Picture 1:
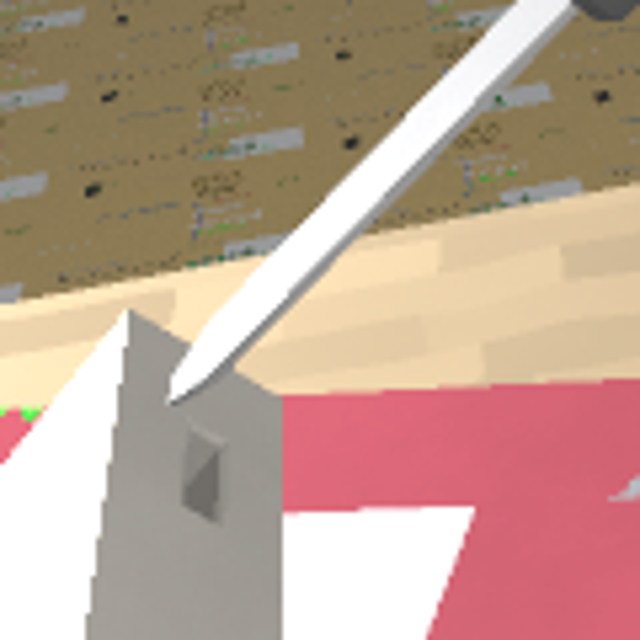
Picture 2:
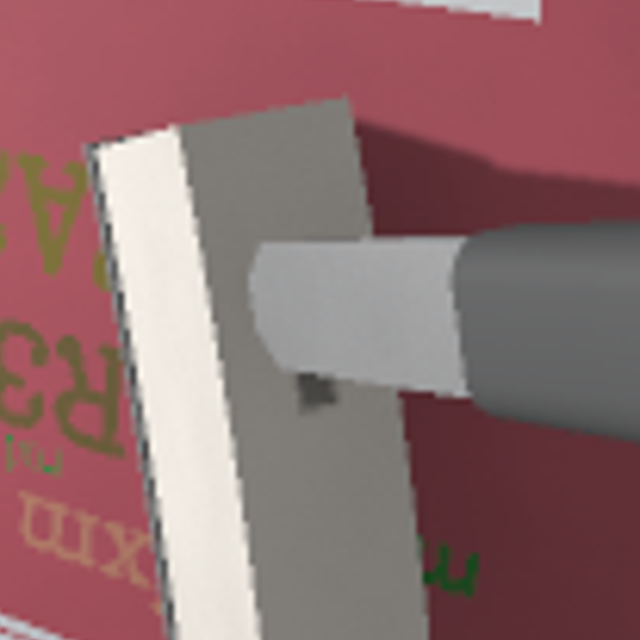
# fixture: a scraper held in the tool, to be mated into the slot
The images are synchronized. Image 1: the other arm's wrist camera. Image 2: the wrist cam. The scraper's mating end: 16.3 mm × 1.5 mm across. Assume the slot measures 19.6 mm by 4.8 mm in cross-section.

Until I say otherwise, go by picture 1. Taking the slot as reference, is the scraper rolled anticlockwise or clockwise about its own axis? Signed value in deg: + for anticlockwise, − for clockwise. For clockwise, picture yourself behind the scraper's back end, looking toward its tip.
-1
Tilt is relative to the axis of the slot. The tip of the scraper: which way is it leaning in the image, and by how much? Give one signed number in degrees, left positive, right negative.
5°
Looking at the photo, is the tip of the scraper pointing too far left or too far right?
It's pointing too far left.
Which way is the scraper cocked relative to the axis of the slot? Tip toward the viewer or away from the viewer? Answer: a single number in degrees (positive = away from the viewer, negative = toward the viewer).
-1
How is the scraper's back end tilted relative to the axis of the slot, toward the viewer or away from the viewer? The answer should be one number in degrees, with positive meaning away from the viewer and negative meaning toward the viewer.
1
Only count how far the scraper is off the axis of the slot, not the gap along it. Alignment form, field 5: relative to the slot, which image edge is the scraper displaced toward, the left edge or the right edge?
Left edge
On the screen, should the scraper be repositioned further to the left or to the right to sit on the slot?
It should be repositioned further to the right.
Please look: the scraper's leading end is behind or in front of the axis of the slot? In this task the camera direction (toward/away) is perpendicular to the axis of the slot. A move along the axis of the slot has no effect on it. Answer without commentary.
behind
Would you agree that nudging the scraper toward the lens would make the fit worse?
No
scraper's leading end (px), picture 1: [172, 392]
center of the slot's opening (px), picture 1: [205, 472]
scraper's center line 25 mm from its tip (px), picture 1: [304, 257]
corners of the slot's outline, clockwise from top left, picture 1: [192, 424], [223, 442], [219, 522], [186, 504]
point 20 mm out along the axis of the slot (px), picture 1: [300, 356]
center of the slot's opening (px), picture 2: [309, 335]
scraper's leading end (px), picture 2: [254, 304]
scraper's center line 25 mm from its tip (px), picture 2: [324, 308]
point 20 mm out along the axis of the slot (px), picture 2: [354, 343]
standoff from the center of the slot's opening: 4.3 mm
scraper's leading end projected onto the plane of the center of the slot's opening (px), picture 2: [246, 303]
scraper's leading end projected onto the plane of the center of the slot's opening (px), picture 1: [152, 417]
